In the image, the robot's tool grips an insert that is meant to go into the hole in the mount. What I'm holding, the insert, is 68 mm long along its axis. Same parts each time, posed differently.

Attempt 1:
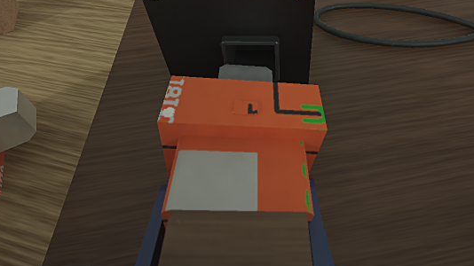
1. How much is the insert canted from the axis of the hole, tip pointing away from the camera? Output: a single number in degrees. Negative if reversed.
2

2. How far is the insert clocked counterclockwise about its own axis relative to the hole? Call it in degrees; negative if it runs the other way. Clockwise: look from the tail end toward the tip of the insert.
-9

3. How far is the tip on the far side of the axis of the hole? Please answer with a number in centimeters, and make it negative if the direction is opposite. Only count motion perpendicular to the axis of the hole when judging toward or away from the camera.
0.0

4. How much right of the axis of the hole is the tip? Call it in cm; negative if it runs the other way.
-0.2

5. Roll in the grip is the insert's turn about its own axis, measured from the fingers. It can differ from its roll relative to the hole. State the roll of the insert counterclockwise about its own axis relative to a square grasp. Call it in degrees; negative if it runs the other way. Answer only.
-9

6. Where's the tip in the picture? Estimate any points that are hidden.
[244, 79]

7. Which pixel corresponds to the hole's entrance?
[251, 63]

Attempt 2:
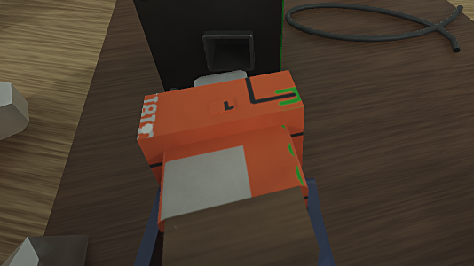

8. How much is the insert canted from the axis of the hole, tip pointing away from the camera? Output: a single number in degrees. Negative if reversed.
8

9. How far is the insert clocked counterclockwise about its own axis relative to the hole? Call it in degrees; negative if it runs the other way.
2

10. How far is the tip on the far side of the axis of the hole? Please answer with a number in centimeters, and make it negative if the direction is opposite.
-0.6

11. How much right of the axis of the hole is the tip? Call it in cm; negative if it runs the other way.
-0.1

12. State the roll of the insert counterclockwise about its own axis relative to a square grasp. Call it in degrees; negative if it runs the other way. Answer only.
1

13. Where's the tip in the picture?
[223, 87]

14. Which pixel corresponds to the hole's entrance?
[229, 54]

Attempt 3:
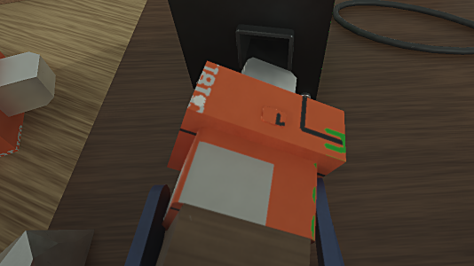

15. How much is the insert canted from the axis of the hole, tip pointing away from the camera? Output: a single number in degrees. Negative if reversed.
0

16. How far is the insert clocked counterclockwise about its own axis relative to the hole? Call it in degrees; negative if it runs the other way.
-21

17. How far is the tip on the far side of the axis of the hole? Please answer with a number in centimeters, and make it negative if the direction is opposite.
0.0

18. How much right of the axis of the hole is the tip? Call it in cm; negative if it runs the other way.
0.2

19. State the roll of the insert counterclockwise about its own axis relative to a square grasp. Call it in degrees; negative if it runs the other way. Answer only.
-23

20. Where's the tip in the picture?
[264, 76]

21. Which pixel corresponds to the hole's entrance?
[264, 54]

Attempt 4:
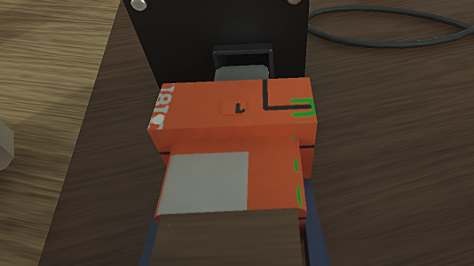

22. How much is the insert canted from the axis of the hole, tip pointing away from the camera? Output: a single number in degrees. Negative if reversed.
0

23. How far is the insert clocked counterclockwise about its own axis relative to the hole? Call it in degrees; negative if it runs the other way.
0

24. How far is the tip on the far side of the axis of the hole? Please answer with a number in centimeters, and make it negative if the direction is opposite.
0.0

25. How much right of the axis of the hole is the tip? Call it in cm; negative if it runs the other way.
0.0

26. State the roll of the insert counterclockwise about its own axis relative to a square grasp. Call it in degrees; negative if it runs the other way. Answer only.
0

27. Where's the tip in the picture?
[244, 79]

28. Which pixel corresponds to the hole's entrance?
[245, 72]

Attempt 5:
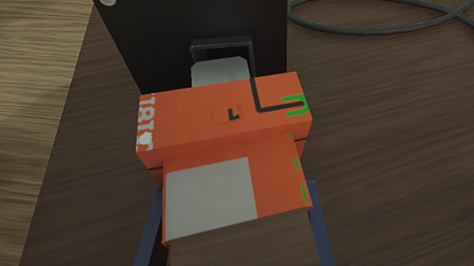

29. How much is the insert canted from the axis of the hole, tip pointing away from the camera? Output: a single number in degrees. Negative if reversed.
-5

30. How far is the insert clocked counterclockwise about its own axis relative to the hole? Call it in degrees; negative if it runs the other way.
-4

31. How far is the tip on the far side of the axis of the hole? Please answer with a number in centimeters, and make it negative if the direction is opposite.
-0.2

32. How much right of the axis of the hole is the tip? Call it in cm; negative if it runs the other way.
-0.2

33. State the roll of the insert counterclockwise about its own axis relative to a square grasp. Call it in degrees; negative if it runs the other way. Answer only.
-4

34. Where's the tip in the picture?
[220, 71]

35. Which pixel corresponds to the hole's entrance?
[224, 66]

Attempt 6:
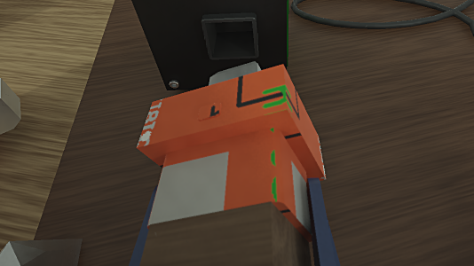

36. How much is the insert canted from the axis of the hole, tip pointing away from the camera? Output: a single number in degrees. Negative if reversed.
0

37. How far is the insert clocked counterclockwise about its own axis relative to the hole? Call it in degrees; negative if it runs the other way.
19

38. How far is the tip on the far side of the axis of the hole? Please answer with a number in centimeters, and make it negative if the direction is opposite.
0.2

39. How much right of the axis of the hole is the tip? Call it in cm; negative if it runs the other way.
0.7

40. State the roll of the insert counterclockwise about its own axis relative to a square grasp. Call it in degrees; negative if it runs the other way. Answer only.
19

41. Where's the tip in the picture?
[244, 79]

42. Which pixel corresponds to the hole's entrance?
[231, 40]

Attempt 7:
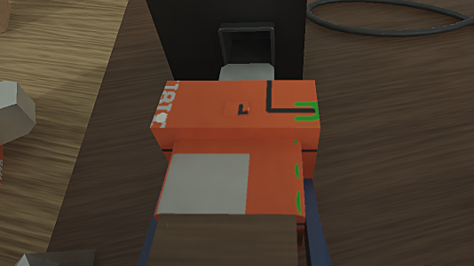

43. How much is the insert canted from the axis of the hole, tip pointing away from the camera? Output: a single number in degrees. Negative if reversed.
-2

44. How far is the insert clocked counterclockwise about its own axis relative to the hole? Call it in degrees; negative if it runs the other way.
0

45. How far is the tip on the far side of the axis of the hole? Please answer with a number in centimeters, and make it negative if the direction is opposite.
-0.1

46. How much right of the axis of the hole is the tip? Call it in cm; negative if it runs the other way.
0.2

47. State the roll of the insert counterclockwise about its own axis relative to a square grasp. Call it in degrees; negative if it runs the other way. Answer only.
0

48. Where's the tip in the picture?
[250, 77]

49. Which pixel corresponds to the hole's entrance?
[248, 49]

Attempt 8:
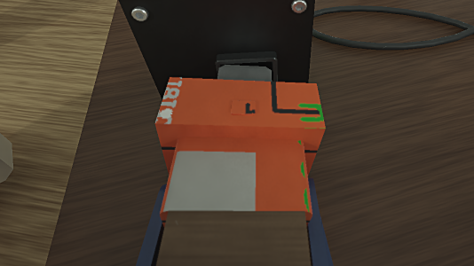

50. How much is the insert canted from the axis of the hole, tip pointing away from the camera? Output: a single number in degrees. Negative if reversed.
1

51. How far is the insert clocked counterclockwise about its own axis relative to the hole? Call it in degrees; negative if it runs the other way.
-7

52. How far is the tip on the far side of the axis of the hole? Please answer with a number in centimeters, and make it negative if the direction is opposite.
-0.1

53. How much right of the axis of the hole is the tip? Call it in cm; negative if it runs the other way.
-0.1

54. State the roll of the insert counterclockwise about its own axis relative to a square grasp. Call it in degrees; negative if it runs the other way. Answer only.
-7

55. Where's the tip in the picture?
[244, 79]

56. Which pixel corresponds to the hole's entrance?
[248, 80]
